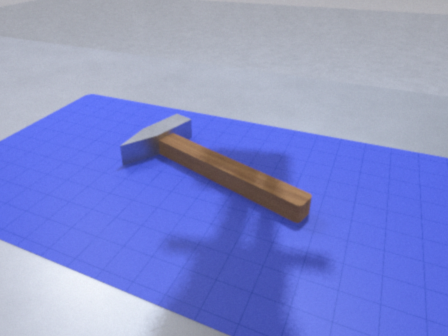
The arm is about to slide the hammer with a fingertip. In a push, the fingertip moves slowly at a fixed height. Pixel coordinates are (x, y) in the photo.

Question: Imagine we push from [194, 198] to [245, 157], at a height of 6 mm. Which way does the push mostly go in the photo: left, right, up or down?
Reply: right

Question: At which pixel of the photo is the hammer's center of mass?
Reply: [167, 140]

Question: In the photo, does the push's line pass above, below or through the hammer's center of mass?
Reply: Below it

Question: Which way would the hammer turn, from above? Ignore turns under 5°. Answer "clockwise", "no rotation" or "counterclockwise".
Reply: counterclockwise
